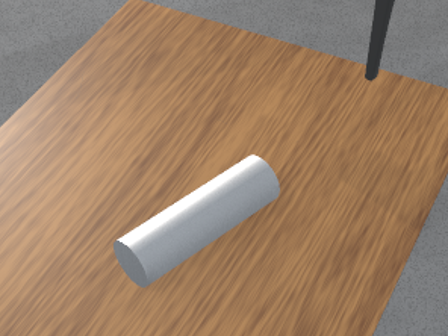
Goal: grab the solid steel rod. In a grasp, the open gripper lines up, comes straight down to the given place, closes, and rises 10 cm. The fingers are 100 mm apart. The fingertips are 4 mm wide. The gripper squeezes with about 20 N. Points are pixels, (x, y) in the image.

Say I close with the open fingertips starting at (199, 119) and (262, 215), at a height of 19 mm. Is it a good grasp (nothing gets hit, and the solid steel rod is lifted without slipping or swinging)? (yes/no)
no
